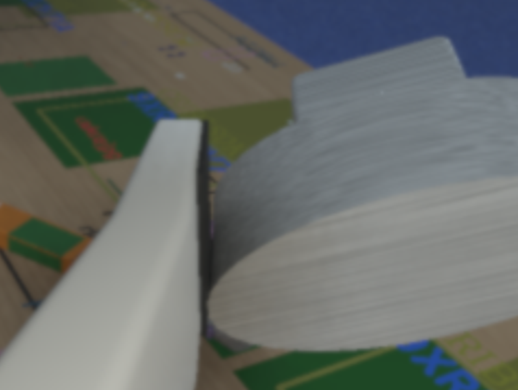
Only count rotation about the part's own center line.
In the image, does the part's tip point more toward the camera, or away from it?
Away
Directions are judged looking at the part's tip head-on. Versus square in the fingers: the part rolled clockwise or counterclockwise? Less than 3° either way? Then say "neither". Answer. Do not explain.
Clockwise
